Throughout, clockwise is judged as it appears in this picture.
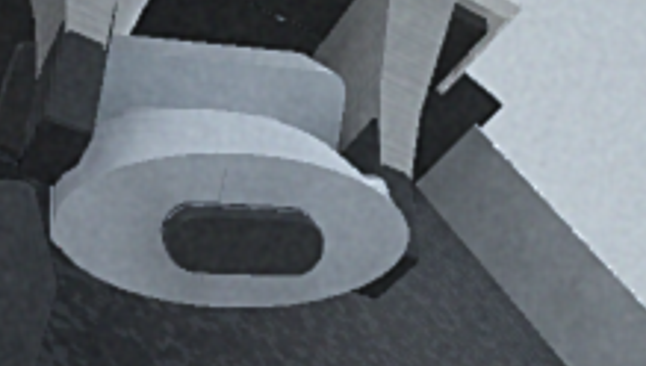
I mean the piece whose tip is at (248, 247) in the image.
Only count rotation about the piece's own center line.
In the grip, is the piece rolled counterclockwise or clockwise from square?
counterclockwise
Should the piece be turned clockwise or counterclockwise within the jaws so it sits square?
clockwise
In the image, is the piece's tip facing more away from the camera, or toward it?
toward
